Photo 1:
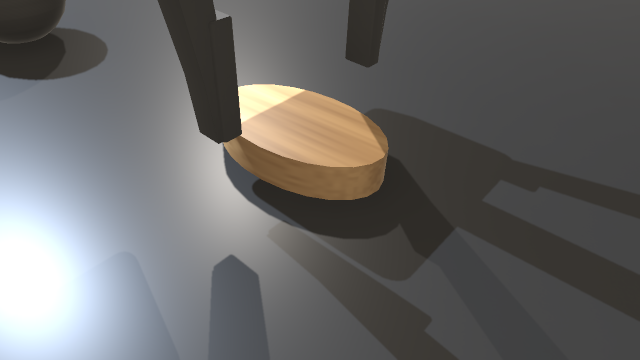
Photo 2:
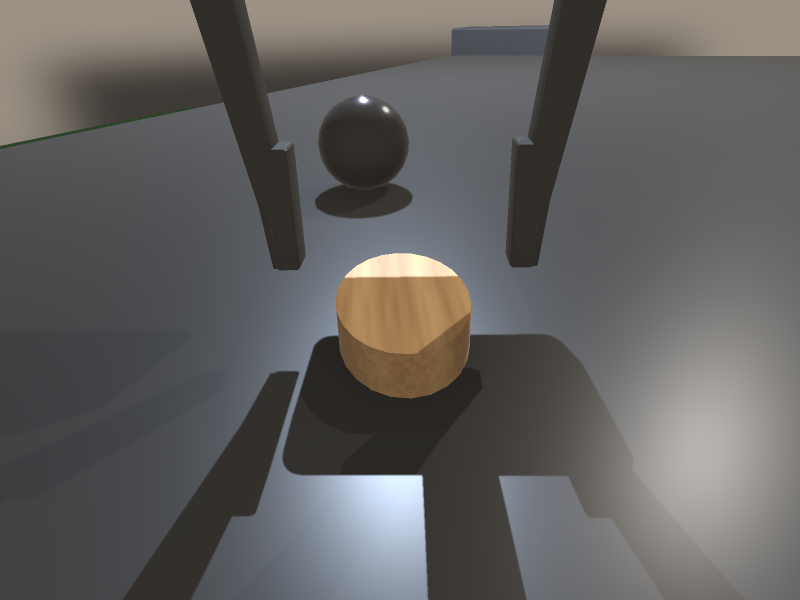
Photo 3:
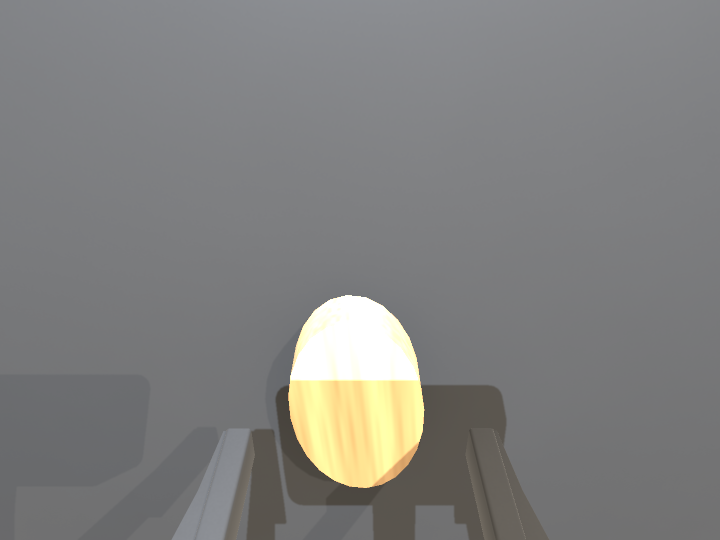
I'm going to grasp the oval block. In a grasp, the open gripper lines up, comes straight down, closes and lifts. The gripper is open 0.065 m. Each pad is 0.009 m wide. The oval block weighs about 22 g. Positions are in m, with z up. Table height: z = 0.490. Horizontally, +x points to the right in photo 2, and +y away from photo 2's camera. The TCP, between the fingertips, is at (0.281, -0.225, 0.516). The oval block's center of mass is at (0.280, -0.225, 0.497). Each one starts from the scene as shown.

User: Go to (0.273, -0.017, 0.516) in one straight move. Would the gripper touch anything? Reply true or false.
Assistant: true

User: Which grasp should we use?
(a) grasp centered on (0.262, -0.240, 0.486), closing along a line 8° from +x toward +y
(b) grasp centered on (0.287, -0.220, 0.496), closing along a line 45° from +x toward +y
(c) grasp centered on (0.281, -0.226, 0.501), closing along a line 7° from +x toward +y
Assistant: (c)

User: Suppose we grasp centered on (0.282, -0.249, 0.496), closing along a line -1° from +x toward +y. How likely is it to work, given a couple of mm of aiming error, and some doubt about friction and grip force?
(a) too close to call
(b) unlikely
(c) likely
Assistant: c

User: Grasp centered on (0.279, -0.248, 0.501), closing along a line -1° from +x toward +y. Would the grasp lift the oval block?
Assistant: Yes.

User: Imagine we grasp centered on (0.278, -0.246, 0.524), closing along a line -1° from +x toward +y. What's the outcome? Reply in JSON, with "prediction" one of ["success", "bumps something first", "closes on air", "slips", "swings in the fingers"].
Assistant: {"prediction": "closes on air"}

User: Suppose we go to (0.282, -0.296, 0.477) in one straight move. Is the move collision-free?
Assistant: No

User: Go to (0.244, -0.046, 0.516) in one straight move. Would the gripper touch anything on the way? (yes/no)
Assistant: yes

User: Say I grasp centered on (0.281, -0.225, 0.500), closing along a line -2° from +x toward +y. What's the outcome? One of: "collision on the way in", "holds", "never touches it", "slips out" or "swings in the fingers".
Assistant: holds

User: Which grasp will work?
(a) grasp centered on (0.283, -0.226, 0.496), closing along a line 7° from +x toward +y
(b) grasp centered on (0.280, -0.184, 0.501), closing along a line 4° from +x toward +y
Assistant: (a)

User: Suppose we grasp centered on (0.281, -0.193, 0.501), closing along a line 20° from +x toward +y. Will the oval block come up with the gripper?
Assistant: No

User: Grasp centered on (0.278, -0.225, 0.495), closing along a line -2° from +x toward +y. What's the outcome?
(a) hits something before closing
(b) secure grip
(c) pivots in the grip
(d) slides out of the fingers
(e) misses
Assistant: b
